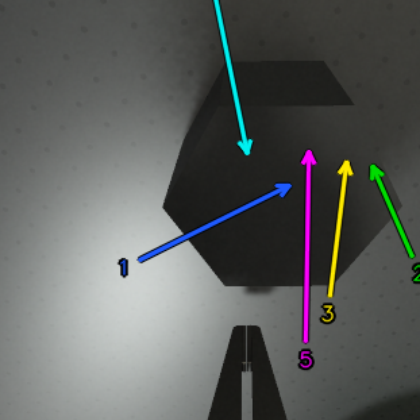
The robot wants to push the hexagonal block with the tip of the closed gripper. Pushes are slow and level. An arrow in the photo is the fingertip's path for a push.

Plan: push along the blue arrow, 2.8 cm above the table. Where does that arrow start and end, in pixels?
From [140, 259] to [289, 185]

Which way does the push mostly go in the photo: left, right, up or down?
right

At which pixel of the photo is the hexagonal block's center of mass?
[276, 168]

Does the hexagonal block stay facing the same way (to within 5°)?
Yes
